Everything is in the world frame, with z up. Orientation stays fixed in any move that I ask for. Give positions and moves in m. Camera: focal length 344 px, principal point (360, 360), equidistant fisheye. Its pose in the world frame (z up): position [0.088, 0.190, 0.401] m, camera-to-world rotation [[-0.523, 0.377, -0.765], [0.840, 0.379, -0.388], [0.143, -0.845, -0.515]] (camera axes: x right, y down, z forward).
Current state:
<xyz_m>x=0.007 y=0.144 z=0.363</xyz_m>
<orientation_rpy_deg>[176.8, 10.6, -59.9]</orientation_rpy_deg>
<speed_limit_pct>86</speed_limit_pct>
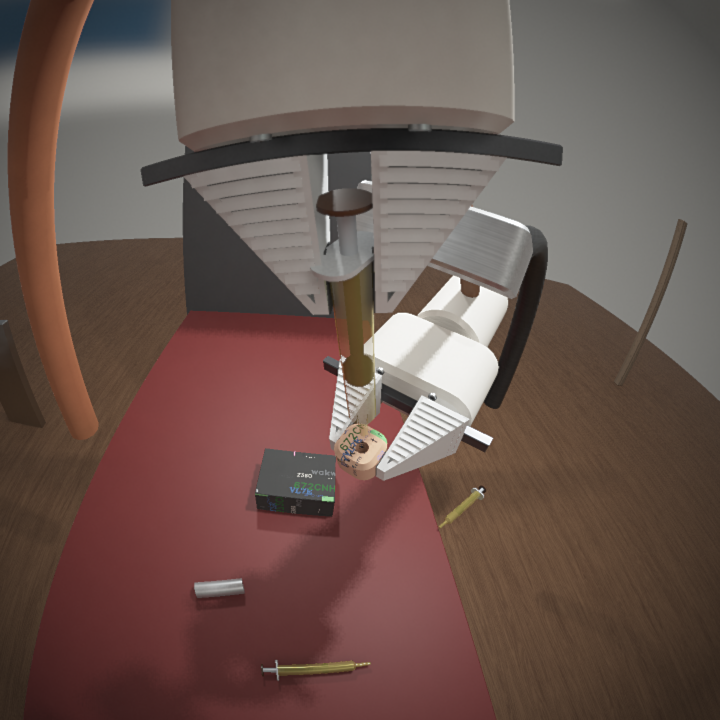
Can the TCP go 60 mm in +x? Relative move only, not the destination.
x=0.060 y=0.000 z=0.000
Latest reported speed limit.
86%
